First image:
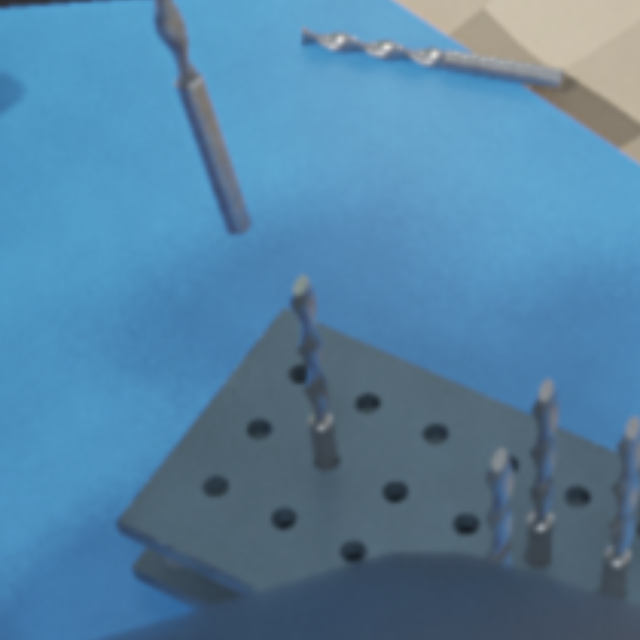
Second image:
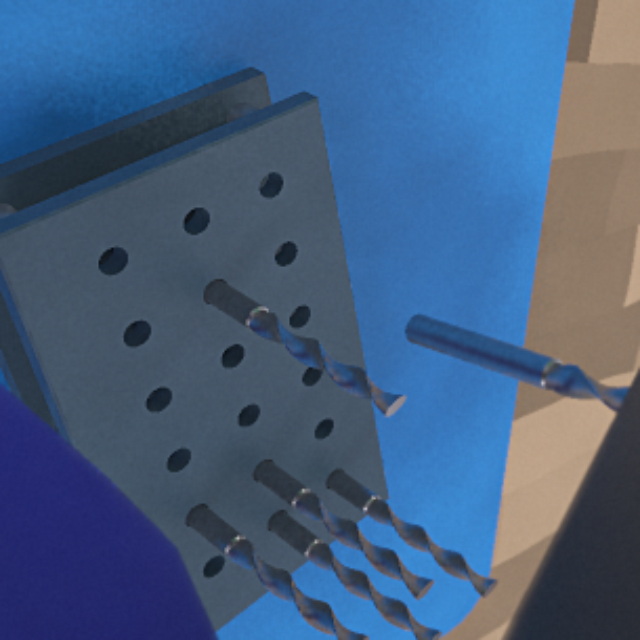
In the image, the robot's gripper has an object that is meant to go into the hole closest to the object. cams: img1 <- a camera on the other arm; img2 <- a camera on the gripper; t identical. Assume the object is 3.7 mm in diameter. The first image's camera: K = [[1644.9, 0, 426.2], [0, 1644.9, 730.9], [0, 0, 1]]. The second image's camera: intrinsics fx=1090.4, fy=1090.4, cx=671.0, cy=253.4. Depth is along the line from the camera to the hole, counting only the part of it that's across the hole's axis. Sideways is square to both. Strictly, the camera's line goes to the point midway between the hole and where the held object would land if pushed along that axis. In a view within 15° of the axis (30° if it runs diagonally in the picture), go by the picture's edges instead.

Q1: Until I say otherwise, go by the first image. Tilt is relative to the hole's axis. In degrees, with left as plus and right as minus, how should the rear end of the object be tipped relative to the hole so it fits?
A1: -7°
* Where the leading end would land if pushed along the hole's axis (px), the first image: (274, 415)
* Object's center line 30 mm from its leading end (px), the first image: (170, 28)
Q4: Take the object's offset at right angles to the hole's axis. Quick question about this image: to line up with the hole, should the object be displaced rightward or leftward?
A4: It should be displaced leftward.
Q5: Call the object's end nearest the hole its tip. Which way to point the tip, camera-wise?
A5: Away from the camera.
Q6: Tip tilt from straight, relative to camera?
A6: 8° toward the camera.
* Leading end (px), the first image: (239, 228)
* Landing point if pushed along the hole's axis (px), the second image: (219, 215)
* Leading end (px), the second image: (415, 327)
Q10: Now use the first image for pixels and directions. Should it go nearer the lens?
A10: Yes
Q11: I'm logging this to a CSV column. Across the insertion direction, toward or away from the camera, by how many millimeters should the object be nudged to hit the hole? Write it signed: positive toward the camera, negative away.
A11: 2.1
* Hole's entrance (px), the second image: (196, 221)
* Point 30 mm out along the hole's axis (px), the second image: (336, 304)
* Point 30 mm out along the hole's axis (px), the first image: (232, 296)
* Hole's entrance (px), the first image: (259, 429)
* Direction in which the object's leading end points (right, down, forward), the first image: [0.18, 0.55, 0.82]
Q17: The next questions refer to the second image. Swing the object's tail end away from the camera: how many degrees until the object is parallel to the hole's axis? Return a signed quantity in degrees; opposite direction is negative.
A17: +8
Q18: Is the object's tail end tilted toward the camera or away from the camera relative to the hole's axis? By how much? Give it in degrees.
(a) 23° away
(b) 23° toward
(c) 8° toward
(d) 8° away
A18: c
